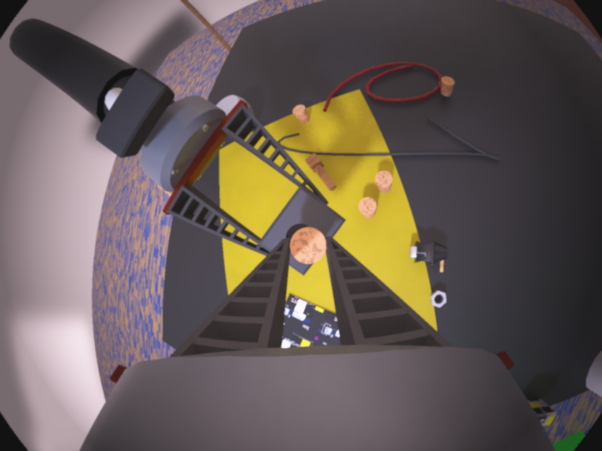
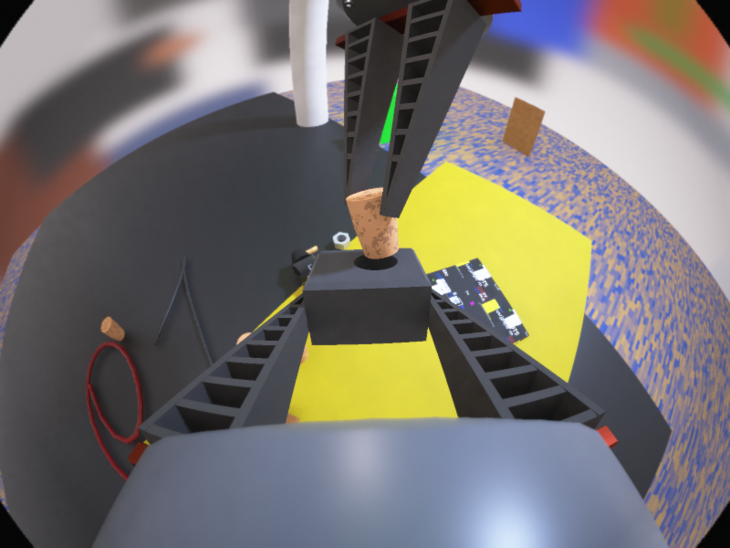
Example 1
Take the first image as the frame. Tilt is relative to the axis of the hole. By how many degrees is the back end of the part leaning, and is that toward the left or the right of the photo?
4°, toward the right.

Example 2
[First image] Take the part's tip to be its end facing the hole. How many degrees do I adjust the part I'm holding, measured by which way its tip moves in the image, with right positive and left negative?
4°

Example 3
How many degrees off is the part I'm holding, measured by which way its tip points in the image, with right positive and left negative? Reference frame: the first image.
-4°

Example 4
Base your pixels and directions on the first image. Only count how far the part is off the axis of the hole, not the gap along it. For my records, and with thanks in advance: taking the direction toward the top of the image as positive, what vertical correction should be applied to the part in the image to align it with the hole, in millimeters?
+5 mm

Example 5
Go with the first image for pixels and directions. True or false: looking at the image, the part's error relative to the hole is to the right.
True

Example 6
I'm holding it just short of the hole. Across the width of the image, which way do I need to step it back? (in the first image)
To the left.

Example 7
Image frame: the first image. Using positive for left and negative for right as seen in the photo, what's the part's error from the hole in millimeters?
-2 mm

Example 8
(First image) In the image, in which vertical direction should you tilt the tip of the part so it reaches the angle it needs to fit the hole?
Up

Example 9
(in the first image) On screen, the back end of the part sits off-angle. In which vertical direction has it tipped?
Up

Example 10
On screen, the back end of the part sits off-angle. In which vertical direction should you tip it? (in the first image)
Down
